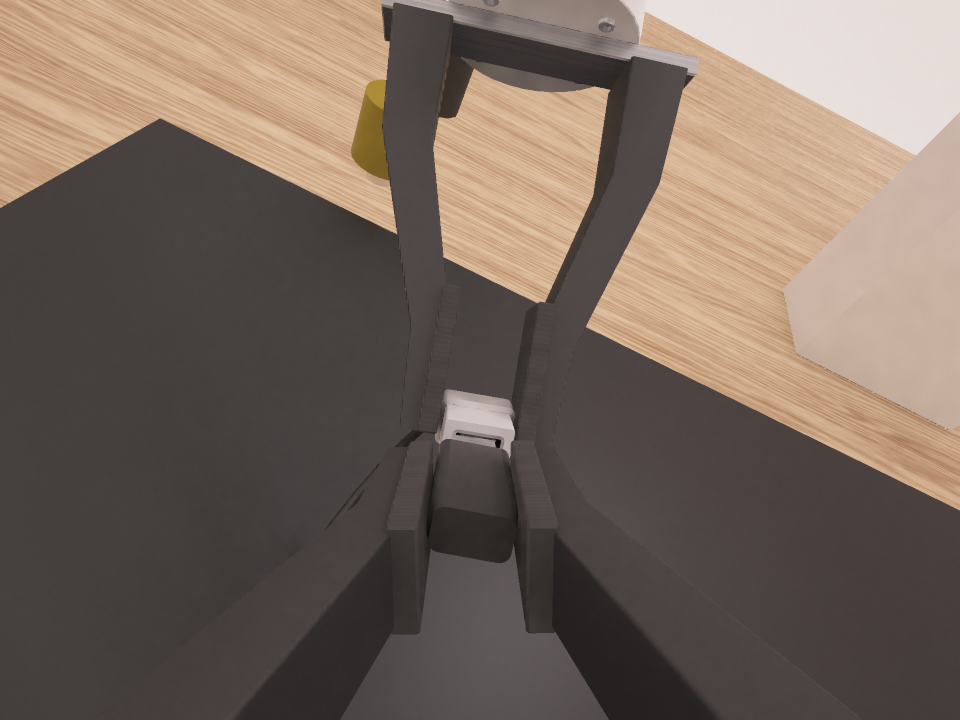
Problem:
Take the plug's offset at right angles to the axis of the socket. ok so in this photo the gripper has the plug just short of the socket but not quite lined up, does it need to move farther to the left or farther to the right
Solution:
farther to the right
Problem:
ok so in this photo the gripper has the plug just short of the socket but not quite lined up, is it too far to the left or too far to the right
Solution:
too far to the left
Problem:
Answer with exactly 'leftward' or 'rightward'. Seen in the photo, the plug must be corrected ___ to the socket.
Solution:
rightward
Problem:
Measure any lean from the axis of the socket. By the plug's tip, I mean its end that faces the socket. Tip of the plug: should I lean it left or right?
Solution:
Left.
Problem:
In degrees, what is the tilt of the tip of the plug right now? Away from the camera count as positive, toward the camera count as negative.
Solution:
+2°
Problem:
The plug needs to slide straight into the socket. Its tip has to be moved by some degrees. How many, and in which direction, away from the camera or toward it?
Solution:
2 degrees, toward the camera.
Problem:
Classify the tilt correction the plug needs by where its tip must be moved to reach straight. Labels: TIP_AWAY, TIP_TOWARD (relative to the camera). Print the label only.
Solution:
TIP_TOWARD
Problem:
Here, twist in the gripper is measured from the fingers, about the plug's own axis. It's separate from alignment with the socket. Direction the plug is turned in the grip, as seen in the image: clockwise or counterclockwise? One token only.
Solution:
clockwise
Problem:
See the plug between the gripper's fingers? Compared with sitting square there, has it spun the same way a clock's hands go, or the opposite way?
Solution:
It has spun the same way as a clock's hands, by 12°.
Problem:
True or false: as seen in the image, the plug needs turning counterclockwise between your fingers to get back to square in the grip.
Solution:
True
